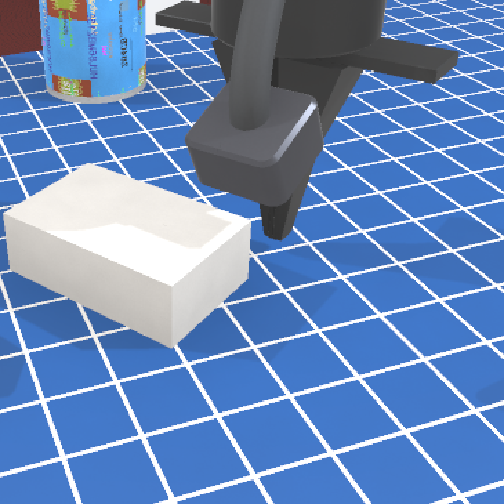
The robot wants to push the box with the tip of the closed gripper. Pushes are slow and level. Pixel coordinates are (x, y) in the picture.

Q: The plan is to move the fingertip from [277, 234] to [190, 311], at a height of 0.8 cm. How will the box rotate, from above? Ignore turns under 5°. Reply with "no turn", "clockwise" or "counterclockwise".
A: clockwise
